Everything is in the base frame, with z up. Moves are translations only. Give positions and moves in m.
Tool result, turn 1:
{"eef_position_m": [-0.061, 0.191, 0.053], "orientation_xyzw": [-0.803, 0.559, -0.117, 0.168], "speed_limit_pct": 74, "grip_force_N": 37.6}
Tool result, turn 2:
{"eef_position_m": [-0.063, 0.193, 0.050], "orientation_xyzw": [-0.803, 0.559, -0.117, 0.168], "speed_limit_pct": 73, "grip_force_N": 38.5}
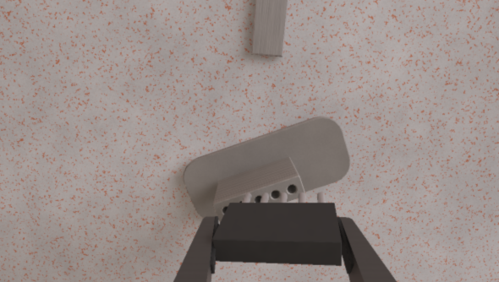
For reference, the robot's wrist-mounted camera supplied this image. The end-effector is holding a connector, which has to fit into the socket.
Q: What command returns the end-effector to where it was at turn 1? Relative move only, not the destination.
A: [0.002, -0.002, 0.003]
